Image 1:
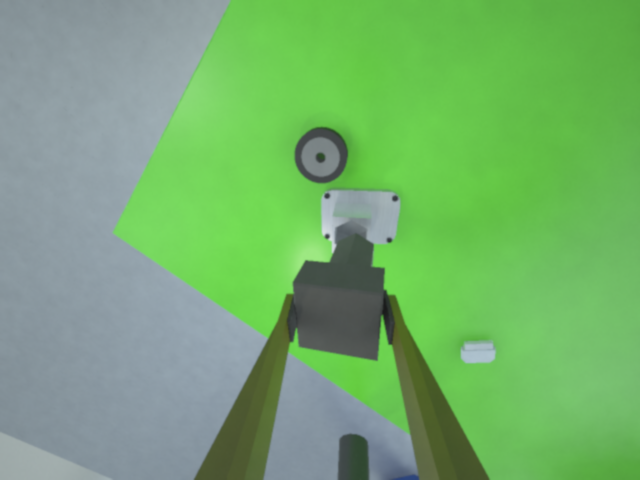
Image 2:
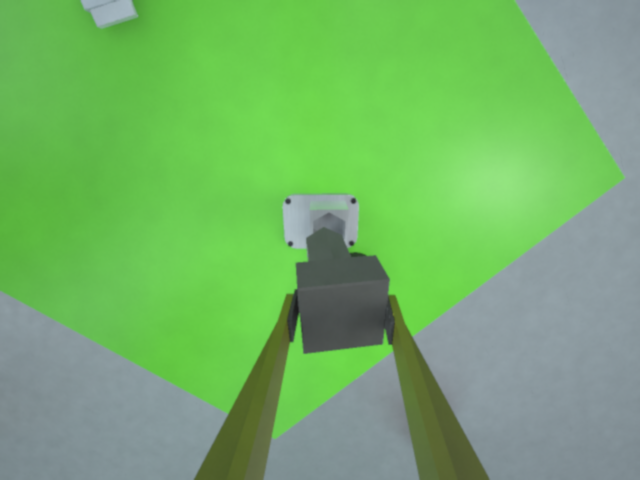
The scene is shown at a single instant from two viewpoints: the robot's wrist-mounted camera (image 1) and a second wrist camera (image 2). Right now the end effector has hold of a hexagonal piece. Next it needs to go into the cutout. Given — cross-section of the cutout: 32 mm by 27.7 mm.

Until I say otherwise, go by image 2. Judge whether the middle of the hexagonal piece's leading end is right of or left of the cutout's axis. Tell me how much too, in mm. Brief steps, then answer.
Tip at (324, 245), cutout at (328, 230)
Gap along the axis ≈ 26.5 mm
Pushed straight in, it lands at (323, 232)
Its miss has a component of 5.6 px left
Scale that way ≈ 1.17 px/mm
Offset = 5.6 / 1.17 = 4.8 mm
Answer: Left, 4.8 mm
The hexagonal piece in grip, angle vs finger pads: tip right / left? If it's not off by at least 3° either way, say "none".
Left
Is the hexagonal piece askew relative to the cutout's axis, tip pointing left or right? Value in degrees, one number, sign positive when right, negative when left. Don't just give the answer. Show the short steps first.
Tip at (324, 245)
50 mm back along its center line: (334, 285)
If it were straight, that would be at (326, 279)
The difference has a component of 8.1 px right
At about 1.68 px/mm, that's 8.1 / 1.68 = 4.8 mm
Its rear end leans asin(4.8 / 50) = 6° that way, so its tip points left
Answer: -6
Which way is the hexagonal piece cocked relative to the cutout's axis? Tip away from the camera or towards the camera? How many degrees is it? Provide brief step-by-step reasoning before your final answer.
If it were straight, the hexagonal piece would be seen about 24° from end-on
It's seen about 30° from end-on
Its rear end leans 30 - 24 = 6° away from the camera, so its tip points towards the camera
Answer: Towards, 6°
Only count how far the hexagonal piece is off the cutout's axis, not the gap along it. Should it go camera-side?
Yes.
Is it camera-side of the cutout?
No.
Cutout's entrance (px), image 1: (350, 236)
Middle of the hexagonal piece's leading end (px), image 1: (355, 251)
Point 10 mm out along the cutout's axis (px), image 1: (350, 242)
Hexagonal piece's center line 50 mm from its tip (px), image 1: (345, 290)
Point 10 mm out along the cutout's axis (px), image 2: (329, 234)
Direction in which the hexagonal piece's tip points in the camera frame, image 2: [-0.11, -0.46, 0.88]
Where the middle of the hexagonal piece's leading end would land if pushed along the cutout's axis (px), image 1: (356, 234)
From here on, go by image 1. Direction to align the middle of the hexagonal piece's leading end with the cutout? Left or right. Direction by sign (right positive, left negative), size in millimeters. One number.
-4.6
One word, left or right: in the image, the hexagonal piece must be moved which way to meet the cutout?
left
